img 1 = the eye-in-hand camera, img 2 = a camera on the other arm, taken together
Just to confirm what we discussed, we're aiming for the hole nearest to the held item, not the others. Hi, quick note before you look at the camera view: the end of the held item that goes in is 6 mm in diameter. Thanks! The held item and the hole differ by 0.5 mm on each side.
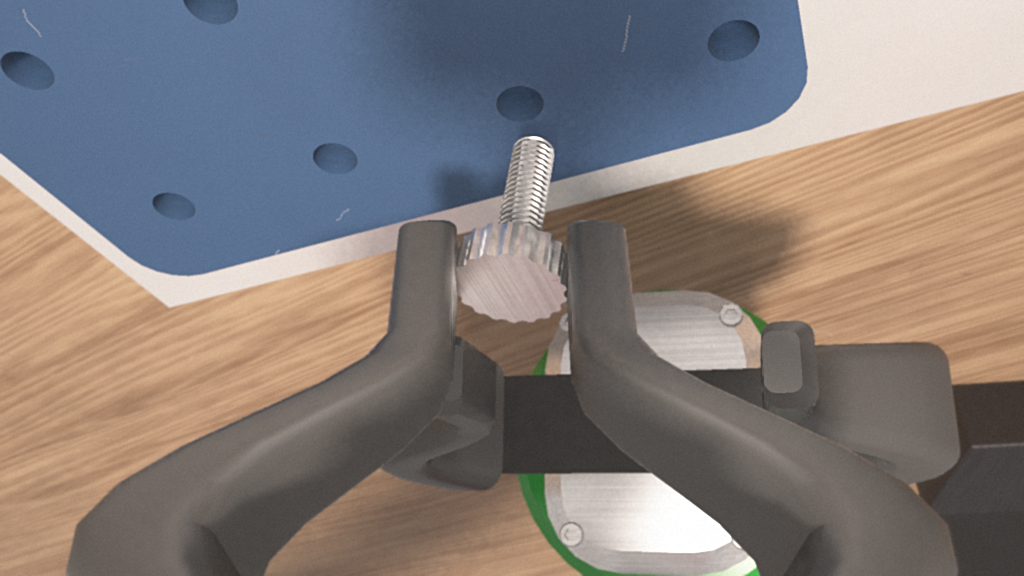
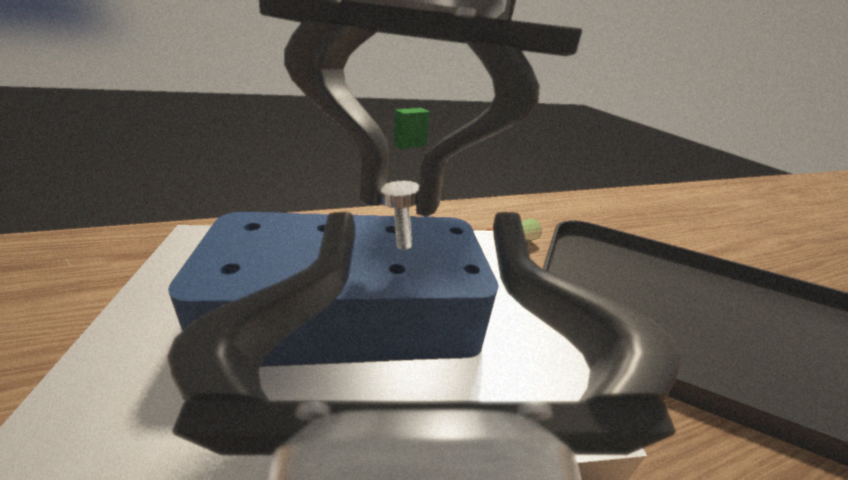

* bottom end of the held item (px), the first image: (533,150)

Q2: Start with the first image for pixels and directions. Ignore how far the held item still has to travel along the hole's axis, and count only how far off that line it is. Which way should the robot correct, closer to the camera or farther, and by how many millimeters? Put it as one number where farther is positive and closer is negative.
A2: +1.3 mm

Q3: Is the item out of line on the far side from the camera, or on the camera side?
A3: On the camera side, 1.3 mm.
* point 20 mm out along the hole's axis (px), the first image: (520,206)
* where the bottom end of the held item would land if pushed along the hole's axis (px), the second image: (402,268)
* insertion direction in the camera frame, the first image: [0.00, -0.81, 0.58]
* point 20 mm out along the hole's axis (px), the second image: (400,226)
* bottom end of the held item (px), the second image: (404,246)
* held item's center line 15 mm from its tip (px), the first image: (519,232)
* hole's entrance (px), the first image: (519,104)

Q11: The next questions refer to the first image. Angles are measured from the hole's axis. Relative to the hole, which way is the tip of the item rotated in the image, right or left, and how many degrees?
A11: Right, 8 degrees

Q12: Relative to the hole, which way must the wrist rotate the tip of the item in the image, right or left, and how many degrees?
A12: Left, 8 degrees
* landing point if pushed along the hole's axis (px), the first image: (532,97)
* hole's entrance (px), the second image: (397,269)
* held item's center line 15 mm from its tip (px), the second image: (401,211)
